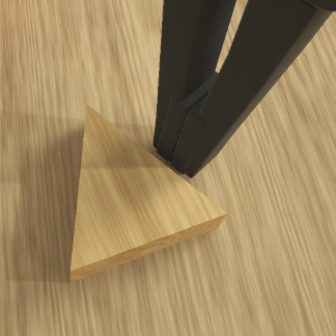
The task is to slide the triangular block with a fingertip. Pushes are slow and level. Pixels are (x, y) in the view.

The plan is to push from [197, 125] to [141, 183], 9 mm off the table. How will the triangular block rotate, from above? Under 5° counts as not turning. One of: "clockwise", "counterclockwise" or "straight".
straight
